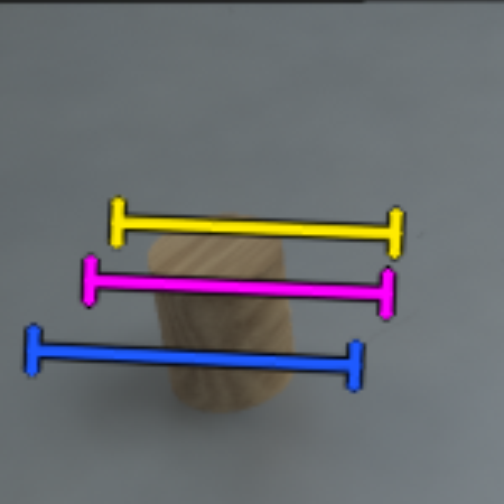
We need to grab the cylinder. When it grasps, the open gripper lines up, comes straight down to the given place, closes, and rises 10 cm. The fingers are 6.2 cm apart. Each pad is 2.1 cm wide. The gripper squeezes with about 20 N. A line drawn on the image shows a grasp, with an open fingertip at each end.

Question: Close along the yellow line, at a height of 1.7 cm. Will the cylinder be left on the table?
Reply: Yes.
